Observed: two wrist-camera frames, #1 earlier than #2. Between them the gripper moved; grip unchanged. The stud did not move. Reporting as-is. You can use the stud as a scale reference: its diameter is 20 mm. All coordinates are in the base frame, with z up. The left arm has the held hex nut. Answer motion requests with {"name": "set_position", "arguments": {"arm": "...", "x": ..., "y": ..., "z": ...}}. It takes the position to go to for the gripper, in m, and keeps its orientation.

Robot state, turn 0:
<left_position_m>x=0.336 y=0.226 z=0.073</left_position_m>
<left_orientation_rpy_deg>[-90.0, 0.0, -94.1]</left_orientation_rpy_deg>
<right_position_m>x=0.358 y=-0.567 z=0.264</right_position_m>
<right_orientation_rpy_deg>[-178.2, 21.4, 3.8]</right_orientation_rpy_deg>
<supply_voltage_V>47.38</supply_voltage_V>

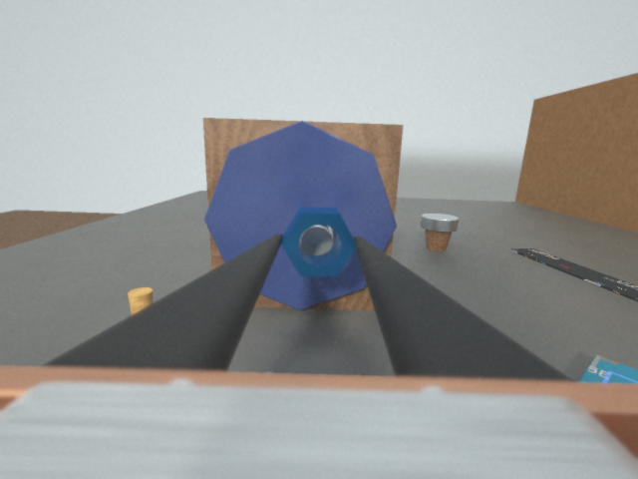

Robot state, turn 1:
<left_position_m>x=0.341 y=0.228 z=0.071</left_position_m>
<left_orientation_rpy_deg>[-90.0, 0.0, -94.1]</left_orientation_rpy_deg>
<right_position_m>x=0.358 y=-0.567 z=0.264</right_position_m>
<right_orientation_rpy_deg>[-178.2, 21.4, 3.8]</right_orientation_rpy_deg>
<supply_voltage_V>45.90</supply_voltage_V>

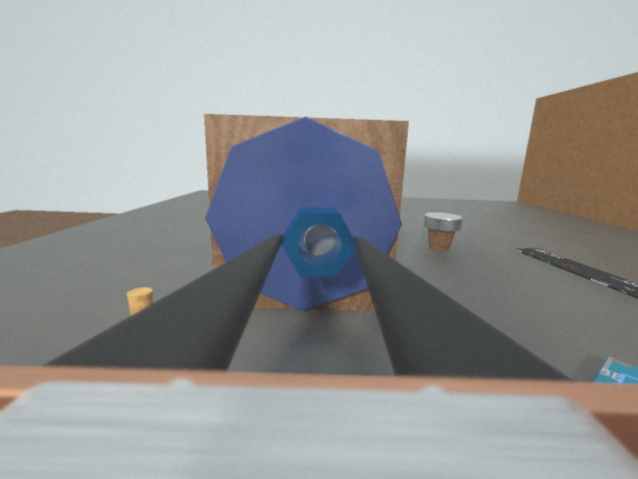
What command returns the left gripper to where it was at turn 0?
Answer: {"name": "set_position", "arguments": {"arm": "left", "x": 0.336, "y": 0.226, "z": 0.073}}
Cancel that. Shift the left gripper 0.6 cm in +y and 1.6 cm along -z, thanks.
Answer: {"name": "set_position", "arguments": {"arm": "left", "x": 0.341, "y": 0.234, "z": 0.055}}
